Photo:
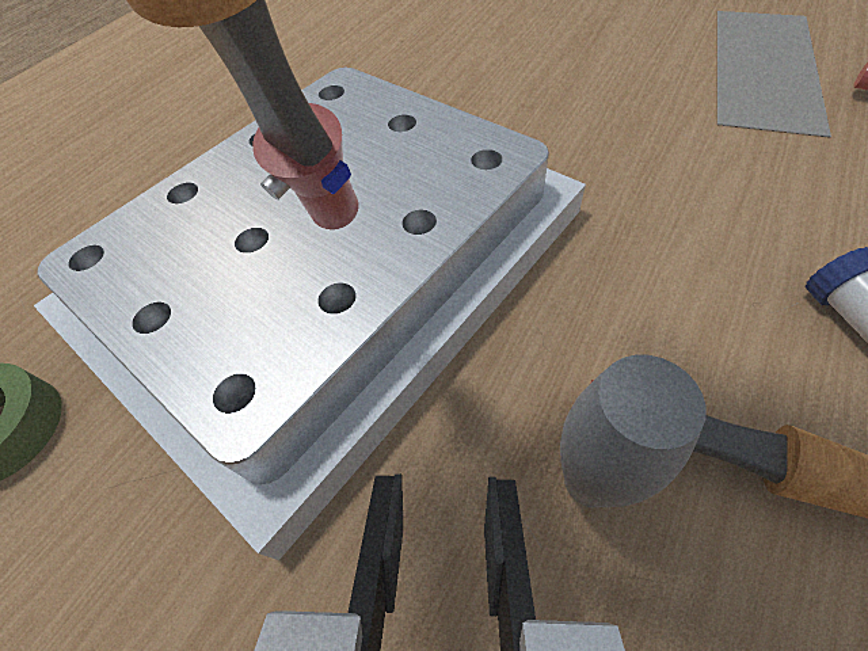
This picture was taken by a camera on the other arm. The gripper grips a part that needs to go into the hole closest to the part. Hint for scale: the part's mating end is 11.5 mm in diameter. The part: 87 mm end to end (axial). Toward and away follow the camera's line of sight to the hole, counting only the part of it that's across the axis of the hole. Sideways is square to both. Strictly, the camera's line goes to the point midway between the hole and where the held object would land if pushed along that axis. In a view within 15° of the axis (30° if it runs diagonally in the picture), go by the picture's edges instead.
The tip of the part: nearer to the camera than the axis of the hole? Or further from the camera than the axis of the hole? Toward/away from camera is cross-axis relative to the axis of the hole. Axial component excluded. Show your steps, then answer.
Tip at (335, 209), hole at (337, 298)
Gap along the axis ≈ 38.7 mm
Pushed straight in, it lands at (368, 304)
Its miss has a component of 17.2 px nearer to the camera
Scale that way ≈ 2.56 px/mm
Offset = 17.2 / 2.56 = 6.7 mm
Answer: nearer
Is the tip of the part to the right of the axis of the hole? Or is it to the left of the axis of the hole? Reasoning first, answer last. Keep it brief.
Tip at (335, 209), hole at (337, 298)
Gap along the axis ≈ 38.7 mm
Pushed straight in, it lands at (368, 304)
Its miss has a component of 27.3 px to the right
Scale that way ≈ 3.31 px/mm
Offset = 27.3 / 3.31 = 8.2 mm
Answer: right
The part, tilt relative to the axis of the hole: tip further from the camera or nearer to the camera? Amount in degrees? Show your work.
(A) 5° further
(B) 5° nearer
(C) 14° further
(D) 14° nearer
If it were straight, the part would be seen about 50° from end-on
It's seen about 36° from end-on
Its top leans 50 - 36 = 14° nearer to the camera, so its tip points further from the camera
Answer: C
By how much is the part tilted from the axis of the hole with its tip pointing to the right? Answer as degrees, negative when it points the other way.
6
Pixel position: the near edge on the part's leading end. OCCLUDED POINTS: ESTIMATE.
(343, 227)
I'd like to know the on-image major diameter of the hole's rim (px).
39
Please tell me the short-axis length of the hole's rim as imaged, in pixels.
30
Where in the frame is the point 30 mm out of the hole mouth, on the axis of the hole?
(306, 228)
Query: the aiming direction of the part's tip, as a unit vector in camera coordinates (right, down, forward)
[0.07, 0.32, 0.95]
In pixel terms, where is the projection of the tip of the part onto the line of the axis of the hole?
(294, 202)
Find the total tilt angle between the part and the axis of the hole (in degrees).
15
